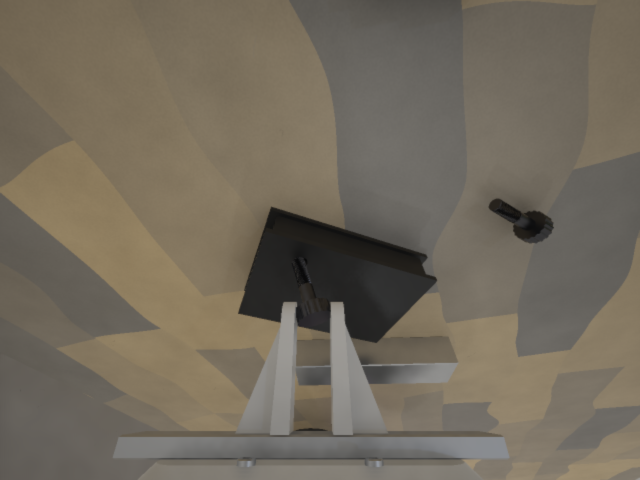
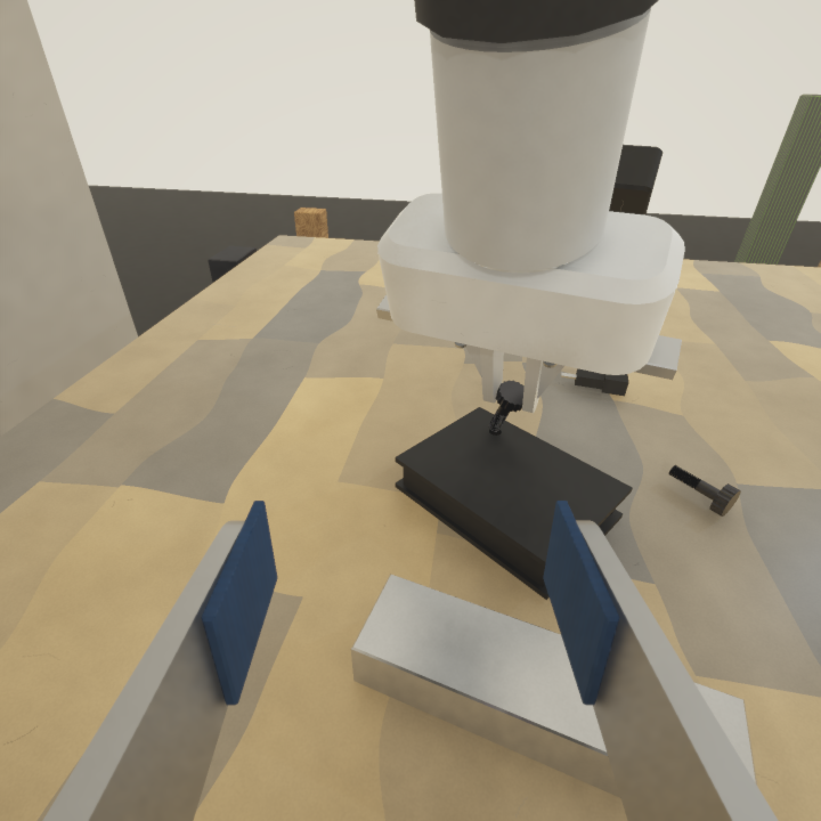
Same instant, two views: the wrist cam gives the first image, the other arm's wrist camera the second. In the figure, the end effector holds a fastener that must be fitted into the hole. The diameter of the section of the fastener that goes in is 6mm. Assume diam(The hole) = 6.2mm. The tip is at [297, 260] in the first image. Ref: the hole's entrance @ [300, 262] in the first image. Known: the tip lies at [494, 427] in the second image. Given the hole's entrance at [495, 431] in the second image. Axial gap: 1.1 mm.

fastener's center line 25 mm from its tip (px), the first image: [313, 311]
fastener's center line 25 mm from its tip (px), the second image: [511, 396]
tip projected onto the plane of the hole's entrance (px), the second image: [493, 428]
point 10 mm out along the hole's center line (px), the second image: [497, 415]
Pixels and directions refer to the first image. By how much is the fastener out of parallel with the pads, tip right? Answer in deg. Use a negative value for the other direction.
-17
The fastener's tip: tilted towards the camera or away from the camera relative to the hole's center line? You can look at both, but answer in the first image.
towards
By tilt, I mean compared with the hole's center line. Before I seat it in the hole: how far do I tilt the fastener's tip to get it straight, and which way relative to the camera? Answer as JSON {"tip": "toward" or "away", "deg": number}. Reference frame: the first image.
{"tip": "away", "deg": 11}
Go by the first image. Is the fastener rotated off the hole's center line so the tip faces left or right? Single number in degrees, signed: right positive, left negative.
-18
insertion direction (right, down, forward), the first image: [0.00, -0.65, 0.76]
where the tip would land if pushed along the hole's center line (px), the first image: [297, 258]
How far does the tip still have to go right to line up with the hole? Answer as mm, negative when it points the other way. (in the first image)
1.5
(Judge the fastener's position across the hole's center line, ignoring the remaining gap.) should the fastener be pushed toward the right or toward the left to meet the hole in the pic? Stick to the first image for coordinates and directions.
toward the right
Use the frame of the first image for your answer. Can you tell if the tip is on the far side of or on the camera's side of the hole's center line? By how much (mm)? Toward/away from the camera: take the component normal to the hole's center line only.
camera's side, 1.8 mm
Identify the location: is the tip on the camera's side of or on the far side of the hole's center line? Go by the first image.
camera's side
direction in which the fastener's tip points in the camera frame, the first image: [-0.29, -0.77, 0.57]
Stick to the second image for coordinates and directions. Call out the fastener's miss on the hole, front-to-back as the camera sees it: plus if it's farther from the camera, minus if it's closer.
+2.2 mm
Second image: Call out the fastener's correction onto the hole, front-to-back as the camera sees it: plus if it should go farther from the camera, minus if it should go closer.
-2.2 mm
